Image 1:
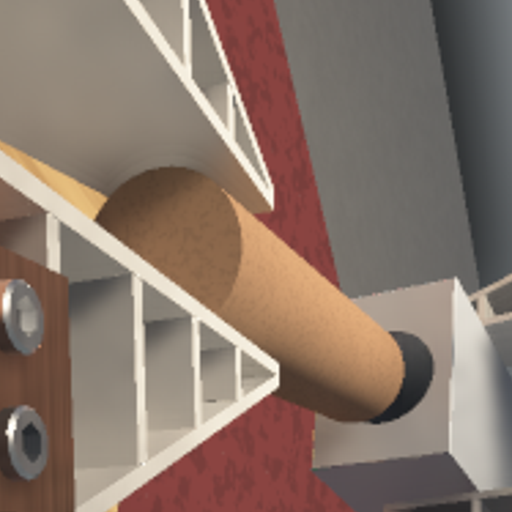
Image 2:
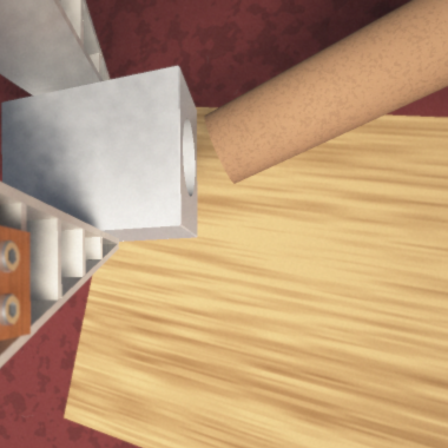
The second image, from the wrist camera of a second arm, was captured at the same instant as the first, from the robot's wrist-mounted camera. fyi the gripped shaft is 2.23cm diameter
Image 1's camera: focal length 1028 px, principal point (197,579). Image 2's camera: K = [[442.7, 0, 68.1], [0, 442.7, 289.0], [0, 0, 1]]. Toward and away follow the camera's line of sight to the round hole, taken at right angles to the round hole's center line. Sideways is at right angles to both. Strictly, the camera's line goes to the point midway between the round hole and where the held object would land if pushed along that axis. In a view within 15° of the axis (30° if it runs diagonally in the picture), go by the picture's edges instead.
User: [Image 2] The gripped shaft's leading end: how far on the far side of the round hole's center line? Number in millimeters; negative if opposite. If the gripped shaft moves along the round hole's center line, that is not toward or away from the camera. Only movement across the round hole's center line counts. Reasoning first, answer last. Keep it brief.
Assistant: Image 2: tip at (220,149), round hole at (189,157)
Image 1: tip at (353,372), round hole at (384,377)
Let g be the gap along the axis, d the offset away from image 2's camera, and s the offset downward in image 2
s ≈ -1.2 mm
In image 2 it looks 9.1 mm out along the axis: 0.99 g + 0.15 d = 9.1
In image 1 it looks -4.6 mm across the axis (right is positive): -0.95 d + 0.32 s = -4.6
Solving: g = 8.5 mm, d = 4.4 mm
Answer: 4.4
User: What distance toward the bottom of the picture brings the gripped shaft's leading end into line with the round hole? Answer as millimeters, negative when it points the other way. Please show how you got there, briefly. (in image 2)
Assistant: Tip at (220,149), round hole at (189,157)
Gap along the axis ≈ 8.5 mm
Pushed straight in, it lands at (191,153)
Its miss has a component of 4.1 px toward the top of the picture
Scale that way ≈ 3.4 px/mm
Offset = 4.1 / 3.4 = 1.2 mm
Answer: 1.2
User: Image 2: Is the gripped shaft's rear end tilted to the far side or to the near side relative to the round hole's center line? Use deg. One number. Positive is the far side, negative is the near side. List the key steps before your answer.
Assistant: If it were straight, the gripped shaft would be seen about 85° from end-on
It's seen about 83° from end-on
Its rear end leans 85 - 83 = 2° to the near side, so its tip points to the far side
Answer: -2
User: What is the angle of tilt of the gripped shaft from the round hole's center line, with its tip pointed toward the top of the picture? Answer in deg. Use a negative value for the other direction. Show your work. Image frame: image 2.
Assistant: Tip at (220,149)
50 mm back along its center line: (418,49)
If it were straight, that would be at (426,123)
The difference has a component of 76.0 px toward the top of the picture
At about 4.32 px/mm, that's 76.0 / 4.32 = 17.6 mm
Its rear end leans asin(17.6 / 50) = 21° that way, so its tip points toward the bottom of the picture
Answer: -21
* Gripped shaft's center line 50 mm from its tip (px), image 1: (284,330)
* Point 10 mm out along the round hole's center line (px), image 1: (368,356)
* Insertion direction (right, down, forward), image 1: [0.50, 0.29, 0.82]
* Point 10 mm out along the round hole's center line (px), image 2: (224,153)
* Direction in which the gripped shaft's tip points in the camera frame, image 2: [-0.80, 0.33, 0.50]
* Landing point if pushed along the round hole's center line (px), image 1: (367,389)
